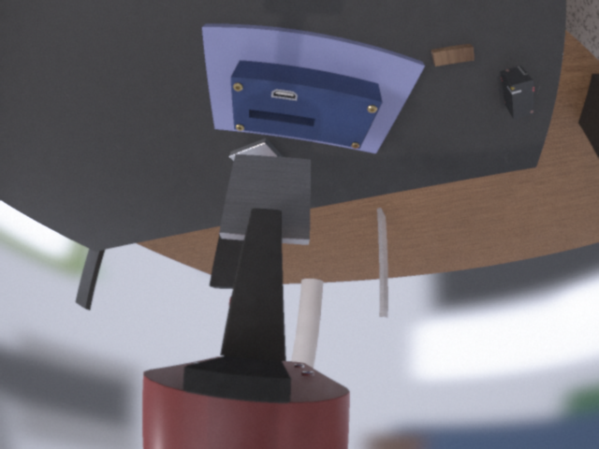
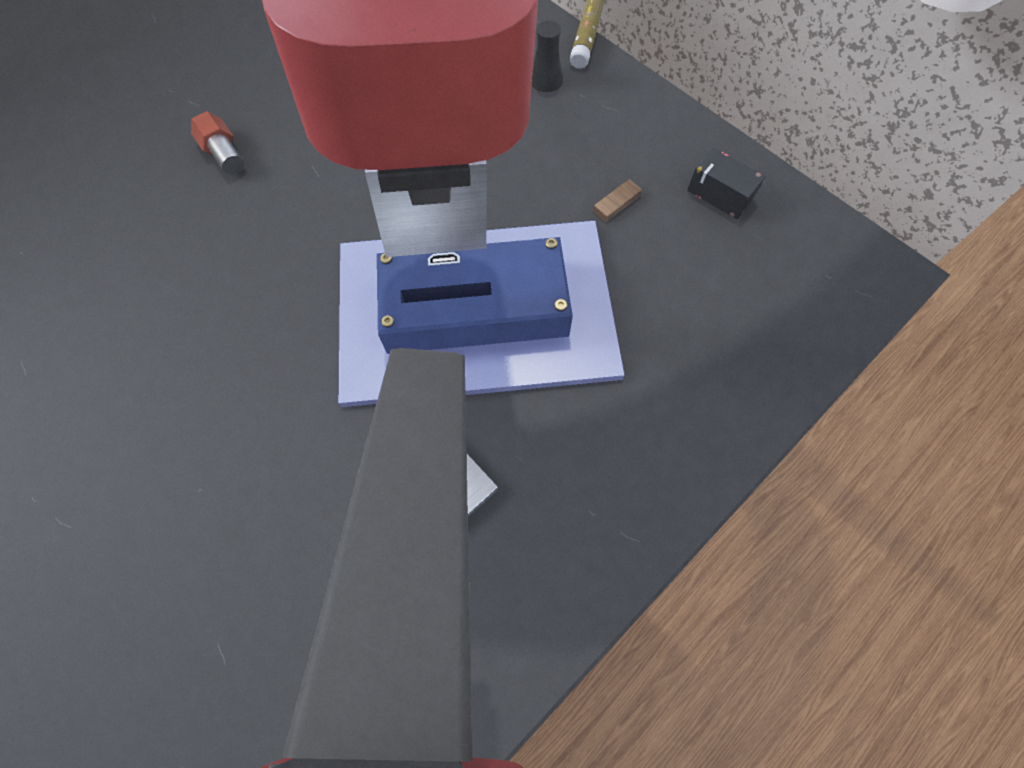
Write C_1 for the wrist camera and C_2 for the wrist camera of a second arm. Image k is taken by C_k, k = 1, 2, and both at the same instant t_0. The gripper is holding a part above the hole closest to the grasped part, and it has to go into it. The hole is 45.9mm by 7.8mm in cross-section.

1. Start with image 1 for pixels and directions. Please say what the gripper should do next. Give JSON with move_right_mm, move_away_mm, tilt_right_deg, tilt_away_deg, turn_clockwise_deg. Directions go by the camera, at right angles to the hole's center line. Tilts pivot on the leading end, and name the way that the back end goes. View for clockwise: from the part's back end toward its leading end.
{"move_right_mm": 0.3, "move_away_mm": 0.3, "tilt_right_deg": -3, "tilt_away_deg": 2, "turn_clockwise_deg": 2}
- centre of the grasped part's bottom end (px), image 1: (272, 159)
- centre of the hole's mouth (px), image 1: (281, 117)
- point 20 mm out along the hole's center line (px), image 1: (277, 138)
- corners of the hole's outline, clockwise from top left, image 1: (248, 109), (315, 118), (313, 126), (248, 117)
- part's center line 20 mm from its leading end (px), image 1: (269, 187)
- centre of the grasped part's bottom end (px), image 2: (435, 247)
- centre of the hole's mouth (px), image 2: (446, 292)
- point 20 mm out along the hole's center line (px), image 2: (441, 270)
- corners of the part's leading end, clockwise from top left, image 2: (385, 245), (484, 236), (486, 248), (385, 257)
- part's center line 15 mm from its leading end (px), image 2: (433, 224)
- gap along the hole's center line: 38.2 mm
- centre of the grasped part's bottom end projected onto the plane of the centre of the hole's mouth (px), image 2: (445, 292)
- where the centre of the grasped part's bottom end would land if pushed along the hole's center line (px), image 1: (281, 117)

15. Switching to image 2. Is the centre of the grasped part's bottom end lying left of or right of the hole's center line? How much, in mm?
left, 0.2 mm
